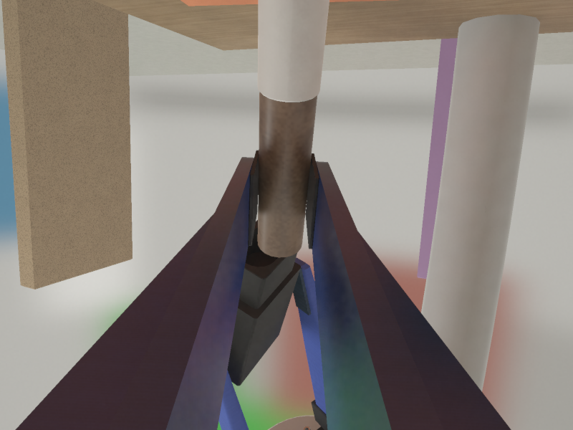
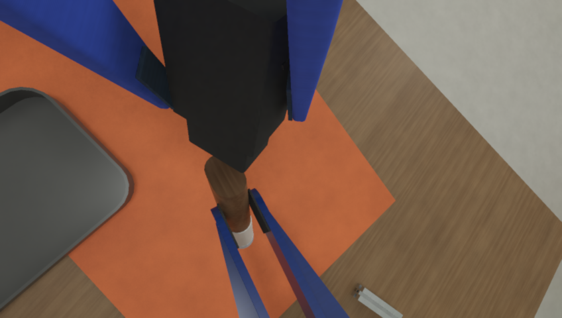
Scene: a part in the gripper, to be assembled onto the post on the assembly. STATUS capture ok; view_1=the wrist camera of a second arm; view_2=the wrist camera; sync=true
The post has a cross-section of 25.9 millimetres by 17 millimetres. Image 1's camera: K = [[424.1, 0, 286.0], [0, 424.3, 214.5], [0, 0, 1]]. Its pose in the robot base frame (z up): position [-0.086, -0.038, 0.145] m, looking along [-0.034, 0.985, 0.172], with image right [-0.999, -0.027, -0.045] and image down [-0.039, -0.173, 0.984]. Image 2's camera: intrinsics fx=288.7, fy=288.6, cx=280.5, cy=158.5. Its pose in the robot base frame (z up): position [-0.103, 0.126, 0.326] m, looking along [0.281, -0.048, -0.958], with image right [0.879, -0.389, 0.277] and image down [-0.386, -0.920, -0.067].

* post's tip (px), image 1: [280, 234]
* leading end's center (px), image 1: [262, 245]
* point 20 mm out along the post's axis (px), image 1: [278, 269]
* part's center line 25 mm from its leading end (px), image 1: [253, 284]
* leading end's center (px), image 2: [229, 142]
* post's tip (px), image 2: [225, 174]
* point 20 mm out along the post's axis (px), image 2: [220, 153]
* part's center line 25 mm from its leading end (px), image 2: [231, 104]
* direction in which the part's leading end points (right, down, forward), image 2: [-0.18, 0.57, 0.80]
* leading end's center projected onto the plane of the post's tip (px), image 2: [231, 156]
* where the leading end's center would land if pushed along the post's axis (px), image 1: [263, 220]
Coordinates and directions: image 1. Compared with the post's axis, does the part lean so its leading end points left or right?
right
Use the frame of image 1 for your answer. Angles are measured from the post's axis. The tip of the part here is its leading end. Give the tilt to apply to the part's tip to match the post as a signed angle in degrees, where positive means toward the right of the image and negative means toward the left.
-8°
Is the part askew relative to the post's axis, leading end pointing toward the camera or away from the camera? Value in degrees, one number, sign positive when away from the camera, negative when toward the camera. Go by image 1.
-1
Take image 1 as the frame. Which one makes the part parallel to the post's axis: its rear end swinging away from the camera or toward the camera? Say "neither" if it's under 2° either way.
neither
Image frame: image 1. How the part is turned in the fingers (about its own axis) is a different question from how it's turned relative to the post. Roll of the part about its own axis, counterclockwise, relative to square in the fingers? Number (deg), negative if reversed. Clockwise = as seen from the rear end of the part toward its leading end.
-23
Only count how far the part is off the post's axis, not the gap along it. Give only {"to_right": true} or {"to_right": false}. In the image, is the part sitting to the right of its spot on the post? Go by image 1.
{"to_right": false}
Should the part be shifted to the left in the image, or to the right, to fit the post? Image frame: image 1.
It should be shifted to the right.
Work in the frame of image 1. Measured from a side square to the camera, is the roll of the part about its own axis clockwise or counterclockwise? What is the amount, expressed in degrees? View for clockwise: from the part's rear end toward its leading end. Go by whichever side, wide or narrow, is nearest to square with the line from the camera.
24° counterclockwise
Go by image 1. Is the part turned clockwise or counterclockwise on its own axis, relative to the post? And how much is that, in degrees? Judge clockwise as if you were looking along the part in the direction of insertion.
28° counterclockwise
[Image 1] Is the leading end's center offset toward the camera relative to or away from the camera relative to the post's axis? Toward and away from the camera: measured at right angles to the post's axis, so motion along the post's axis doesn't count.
away
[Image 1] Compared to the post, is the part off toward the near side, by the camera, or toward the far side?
Toward the far side, 8 mm.
